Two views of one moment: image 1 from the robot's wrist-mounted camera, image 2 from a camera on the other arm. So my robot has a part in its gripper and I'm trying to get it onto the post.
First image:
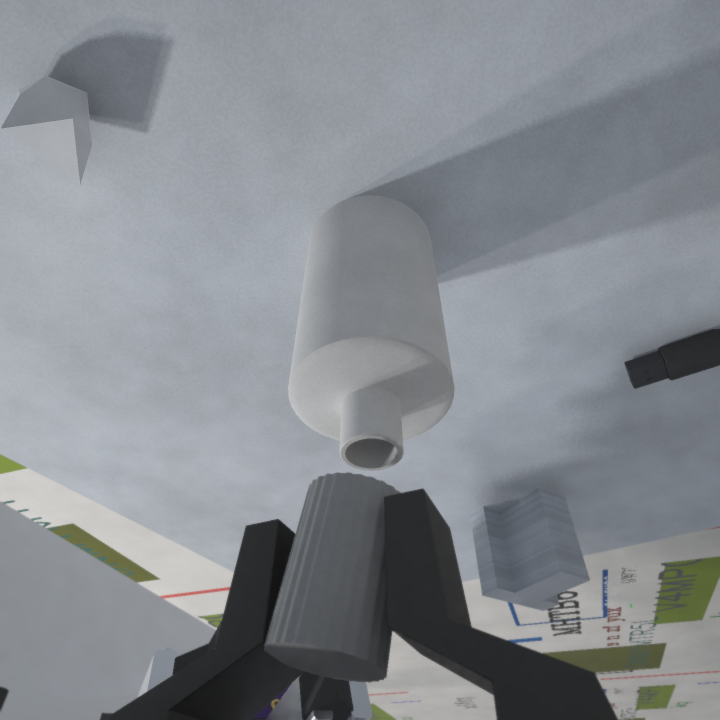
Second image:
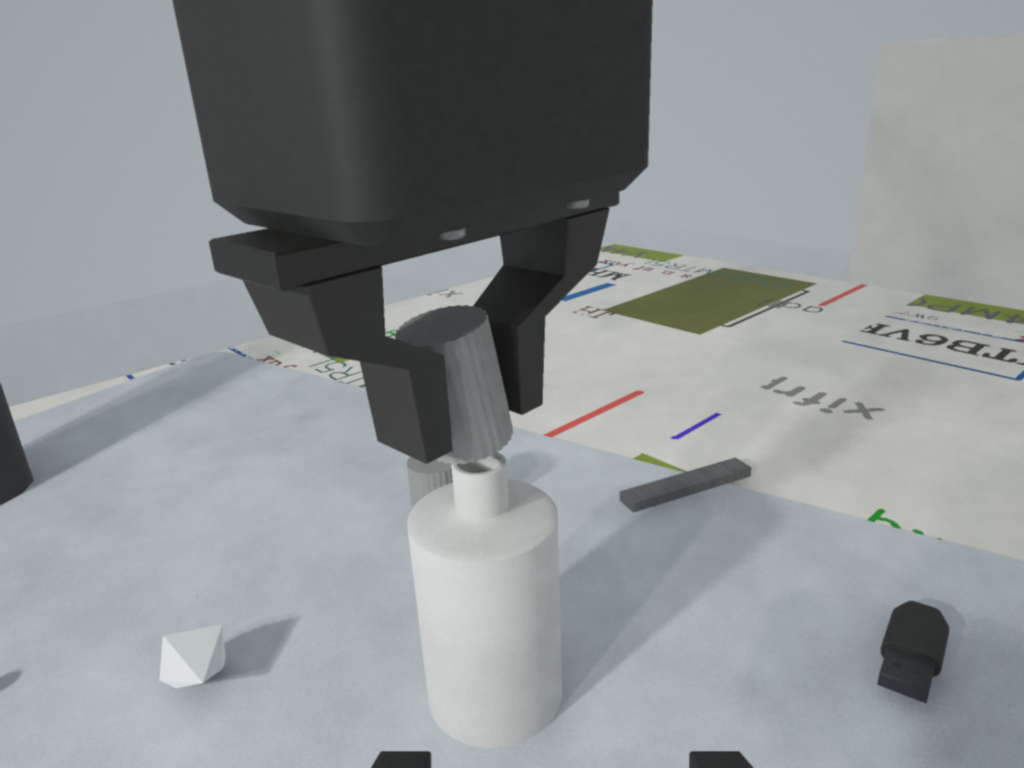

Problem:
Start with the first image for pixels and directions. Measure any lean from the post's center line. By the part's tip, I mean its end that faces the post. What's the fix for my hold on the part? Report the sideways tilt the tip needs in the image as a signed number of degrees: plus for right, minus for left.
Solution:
-10°
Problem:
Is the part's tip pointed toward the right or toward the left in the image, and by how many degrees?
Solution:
Toward the right, 10°
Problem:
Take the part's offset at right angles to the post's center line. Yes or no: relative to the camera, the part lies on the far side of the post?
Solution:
Yes
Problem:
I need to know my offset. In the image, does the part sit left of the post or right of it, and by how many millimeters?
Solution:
Left of it, 2.8 mm
